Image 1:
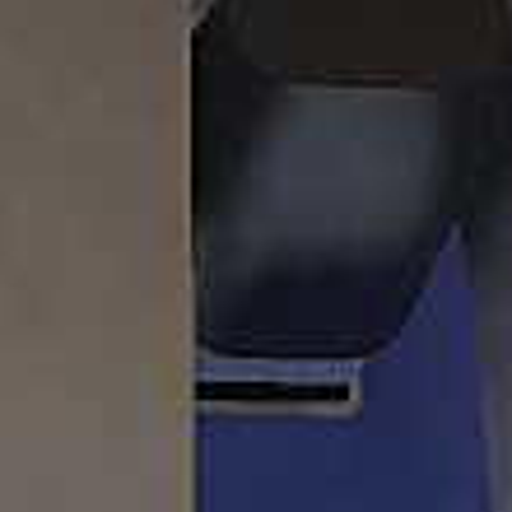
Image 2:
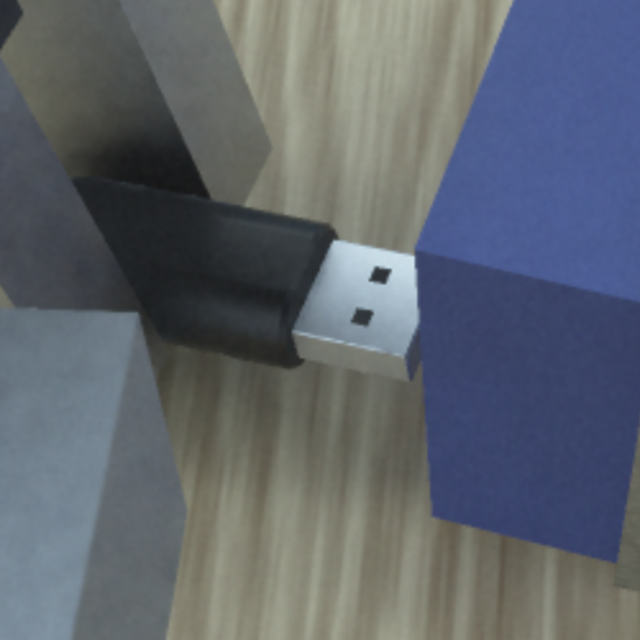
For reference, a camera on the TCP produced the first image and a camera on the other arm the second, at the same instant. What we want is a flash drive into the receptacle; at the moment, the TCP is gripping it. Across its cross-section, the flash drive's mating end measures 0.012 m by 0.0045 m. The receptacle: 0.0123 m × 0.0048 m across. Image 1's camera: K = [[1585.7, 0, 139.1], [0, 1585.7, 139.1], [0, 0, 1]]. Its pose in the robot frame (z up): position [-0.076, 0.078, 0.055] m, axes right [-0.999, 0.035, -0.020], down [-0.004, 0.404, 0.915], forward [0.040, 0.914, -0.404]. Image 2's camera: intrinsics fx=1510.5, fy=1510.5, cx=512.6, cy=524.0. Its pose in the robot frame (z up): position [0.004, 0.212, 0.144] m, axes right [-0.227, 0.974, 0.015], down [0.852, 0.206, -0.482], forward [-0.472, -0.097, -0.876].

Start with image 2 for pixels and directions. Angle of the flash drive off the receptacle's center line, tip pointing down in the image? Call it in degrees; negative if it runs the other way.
-1

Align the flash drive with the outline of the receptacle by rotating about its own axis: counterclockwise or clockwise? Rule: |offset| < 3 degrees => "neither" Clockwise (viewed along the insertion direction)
neither

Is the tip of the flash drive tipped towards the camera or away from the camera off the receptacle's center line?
Towards

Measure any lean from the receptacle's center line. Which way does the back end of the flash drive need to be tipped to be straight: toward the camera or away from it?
The back end needs to be tipped toward the camera.
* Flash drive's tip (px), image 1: [267, 352]
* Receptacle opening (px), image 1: [262, 369]
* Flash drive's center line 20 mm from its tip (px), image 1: [302, 234]
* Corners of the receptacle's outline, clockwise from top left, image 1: [177, 335], [347, 338], [349, 404], [176, 400]
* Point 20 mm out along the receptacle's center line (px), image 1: [289, 279]
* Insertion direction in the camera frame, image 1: [-0.01, 0.40, 0.91]
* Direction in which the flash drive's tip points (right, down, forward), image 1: [-0.03, 0.47, 0.88]
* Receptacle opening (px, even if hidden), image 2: [469, 331]
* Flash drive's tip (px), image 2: [429, 321]
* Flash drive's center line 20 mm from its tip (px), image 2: [240, 282]
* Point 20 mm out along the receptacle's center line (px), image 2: [275, 285]
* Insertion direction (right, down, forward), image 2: [0.96, 0.24, -0.12]
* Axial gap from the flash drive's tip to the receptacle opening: 4 mm
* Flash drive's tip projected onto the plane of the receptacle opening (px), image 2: [469, 331]
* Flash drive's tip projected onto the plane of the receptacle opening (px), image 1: [262, 368]
